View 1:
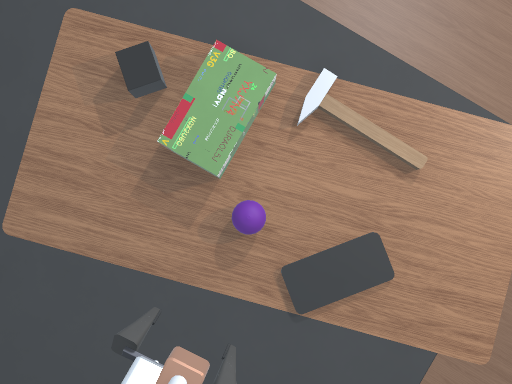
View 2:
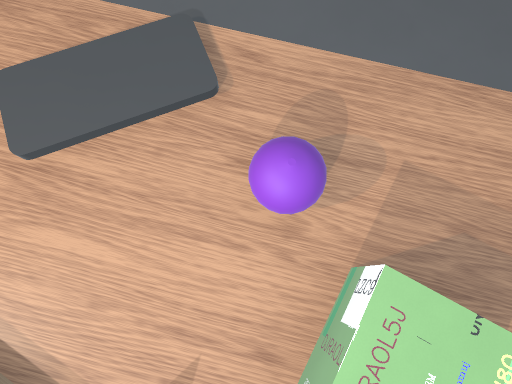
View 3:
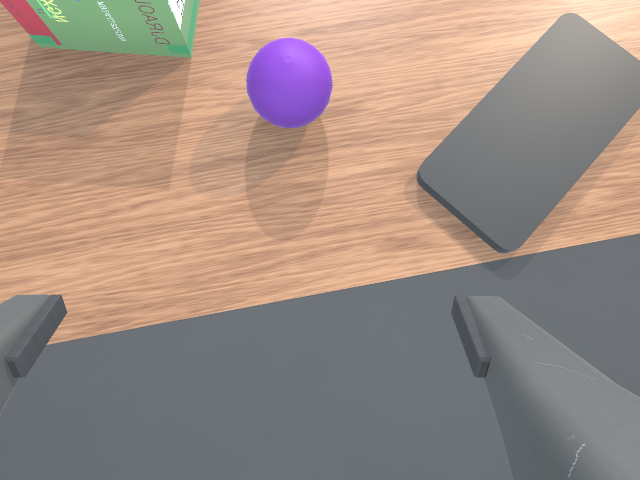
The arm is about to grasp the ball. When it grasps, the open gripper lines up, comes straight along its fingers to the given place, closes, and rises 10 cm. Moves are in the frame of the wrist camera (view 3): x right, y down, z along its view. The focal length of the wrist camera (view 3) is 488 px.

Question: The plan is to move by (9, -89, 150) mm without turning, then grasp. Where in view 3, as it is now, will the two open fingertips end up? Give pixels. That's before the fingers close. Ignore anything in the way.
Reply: (240, 85) and (389, 86)

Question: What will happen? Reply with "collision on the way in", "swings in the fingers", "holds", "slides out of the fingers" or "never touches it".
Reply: holds

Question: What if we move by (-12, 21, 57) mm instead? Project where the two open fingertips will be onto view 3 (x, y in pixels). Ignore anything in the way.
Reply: (124, 346) and (365, 346)

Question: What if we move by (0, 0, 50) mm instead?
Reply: (153, 280) and (406, 281)

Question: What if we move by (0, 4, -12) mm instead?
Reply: (29, 335) and (469, 336)

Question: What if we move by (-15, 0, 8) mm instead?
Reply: (15, 297) and (372, 298)

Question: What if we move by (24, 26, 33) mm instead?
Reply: (224, 384) and (509, 384)

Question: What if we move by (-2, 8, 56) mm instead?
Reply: (155, 304) and (397, 305)

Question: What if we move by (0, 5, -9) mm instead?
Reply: (39, 334) and (465, 335)
